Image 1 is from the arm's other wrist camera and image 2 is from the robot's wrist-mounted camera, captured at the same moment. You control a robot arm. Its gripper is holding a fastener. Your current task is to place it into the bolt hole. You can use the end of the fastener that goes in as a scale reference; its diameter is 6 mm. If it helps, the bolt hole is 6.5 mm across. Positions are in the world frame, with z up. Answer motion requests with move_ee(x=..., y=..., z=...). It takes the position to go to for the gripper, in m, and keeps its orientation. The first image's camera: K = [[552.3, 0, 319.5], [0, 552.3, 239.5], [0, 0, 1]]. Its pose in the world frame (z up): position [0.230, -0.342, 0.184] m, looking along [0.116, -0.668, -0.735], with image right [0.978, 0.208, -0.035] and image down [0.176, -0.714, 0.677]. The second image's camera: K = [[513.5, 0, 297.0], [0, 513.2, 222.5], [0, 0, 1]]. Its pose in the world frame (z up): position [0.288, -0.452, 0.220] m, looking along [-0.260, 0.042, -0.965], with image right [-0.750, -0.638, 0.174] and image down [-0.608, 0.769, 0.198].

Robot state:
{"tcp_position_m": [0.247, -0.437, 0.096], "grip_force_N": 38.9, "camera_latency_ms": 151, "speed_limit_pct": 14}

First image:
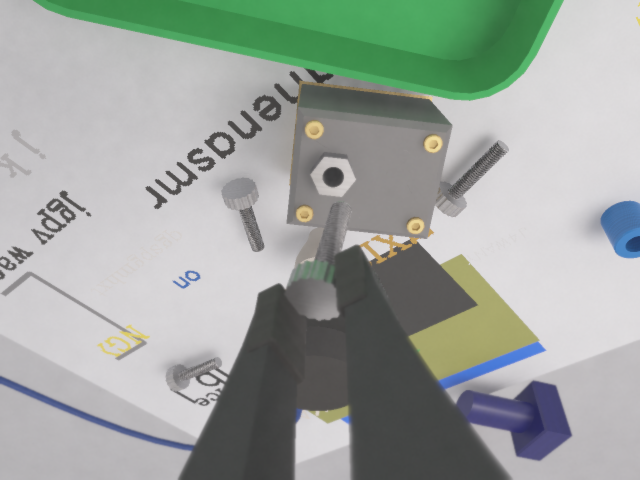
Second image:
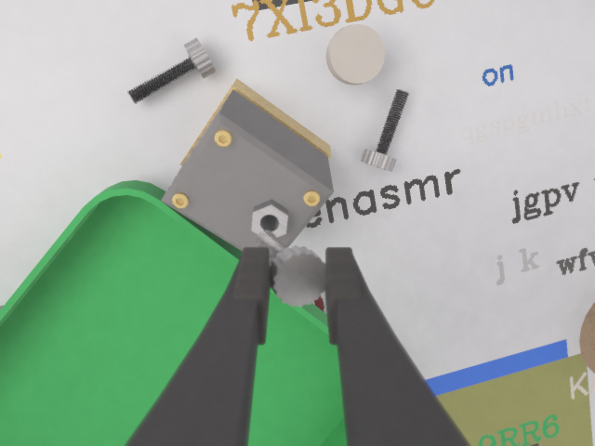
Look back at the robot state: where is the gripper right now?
[0.247, -0.437, 0.096]

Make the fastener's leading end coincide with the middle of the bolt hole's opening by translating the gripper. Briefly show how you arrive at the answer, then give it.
Now at [0.247, -0.437, 0.096]
Move by [-0.002, -0.003, -0.018]
x: 0.247 - 0.002 = 0.245
y: -0.437 - 0.003 = -0.440
z: 0.096 - 0.018 = 0.078
Answer: move_ee(x=0.245, y=-0.440, z=0.078)
